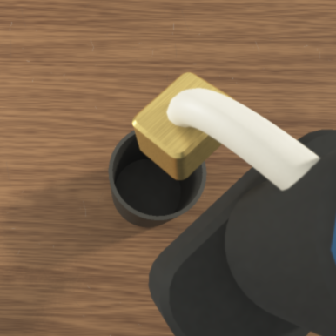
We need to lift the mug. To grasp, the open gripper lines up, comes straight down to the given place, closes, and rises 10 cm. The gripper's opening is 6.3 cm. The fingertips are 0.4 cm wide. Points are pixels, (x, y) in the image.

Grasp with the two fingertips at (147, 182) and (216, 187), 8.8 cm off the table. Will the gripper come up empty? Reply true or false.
false
